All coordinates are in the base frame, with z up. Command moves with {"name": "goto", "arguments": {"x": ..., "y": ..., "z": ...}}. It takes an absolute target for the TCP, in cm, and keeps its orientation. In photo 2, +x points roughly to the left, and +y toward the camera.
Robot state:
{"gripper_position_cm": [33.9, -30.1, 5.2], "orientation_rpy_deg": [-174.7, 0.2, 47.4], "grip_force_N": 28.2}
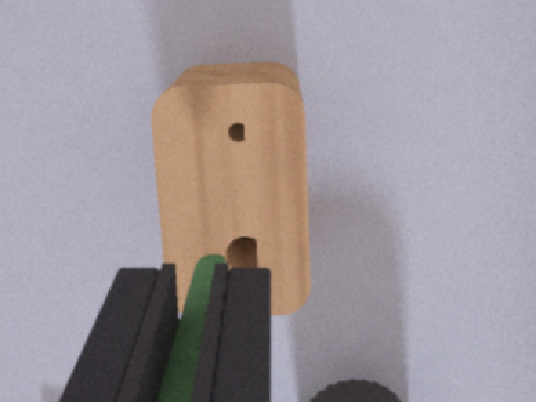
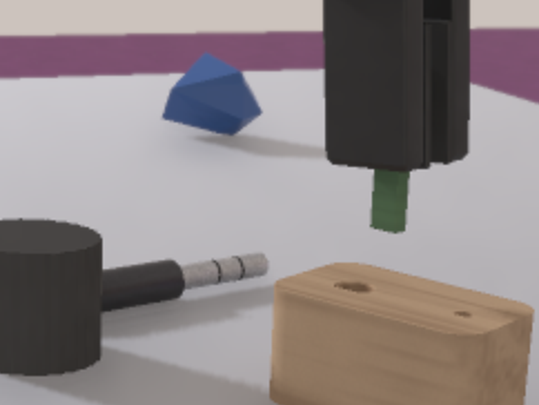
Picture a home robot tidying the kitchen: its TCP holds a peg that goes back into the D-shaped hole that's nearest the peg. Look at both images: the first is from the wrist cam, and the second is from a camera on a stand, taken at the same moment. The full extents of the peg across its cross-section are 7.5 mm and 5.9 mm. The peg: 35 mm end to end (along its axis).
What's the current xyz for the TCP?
[33.9, -30.1, 5.2]
